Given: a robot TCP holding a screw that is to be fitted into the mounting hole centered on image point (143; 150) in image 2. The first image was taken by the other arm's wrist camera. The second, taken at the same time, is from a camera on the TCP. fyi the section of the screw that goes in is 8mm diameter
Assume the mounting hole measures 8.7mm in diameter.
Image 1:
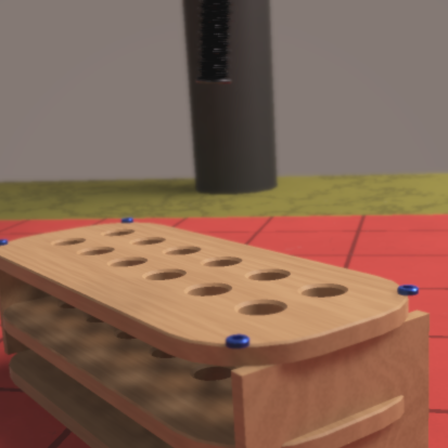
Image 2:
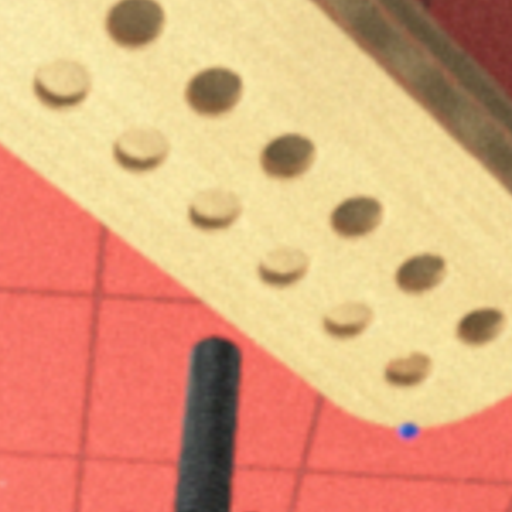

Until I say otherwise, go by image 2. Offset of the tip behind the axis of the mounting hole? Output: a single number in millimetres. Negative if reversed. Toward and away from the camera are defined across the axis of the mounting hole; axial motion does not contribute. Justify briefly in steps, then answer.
Image 2: tip at (216, 353), mounting hole at (143, 150)
Image 1: tip at (213, 82), mounting hole at (267, 274)
Let g be the gap along the axis, d the offset away from image 2's camera, and s the offset to the right in image 2
s ≈ 9.9 mm
In image 2 it looks 28.8 mm out along the axis: 0.6 g + 0.8 d - 0.03 s = 28.8
In image 1 it looks 41.4 mm out along the axis: 0.97 g + 0.26 d + 0.02 s = 41.4
Solving: g = 41.0 mm, d = 5.6 mm
Answer: 5.6
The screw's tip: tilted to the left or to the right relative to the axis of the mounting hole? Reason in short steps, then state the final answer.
Tip at (216, 353)
20 mm back along its center line: (207, 455)
If it were straight, that would be at (221, 459)
The difference has a component of 14.5 px to the left
At about 7.54 px/mm, that's 14.5 / 7.54 = 1.9 mm
Its tail end leans asin(1.9 / 20) = 5° that way, so its tip points to the right
Answer: right
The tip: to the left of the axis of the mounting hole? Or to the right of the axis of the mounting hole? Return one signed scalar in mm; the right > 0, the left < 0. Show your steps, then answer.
Tip at (216, 353), mounting hole at (143, 150)
Gap along the axis ≈ 41.3 mm
Pushed straight in, it lands at (206, 173)
Its miss has a component of 62.1 px to the right
Scale that way ≈ 6.25 px/mm
Offset = 62.1 / 6.25 = 9.9 mm
Answer: 9.9
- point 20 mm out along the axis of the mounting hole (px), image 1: (263, 183)
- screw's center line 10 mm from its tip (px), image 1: (214, 33)
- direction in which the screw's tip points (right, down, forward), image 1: [-0.03, 0.96, 0.28]
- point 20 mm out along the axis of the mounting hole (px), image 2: (144, 232)
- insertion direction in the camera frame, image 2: [0.05, -0.73, 0.68]
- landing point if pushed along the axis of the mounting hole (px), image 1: (224, 269)
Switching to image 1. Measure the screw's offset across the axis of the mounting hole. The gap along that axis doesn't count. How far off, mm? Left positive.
9.4 mm
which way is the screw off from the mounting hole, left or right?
left
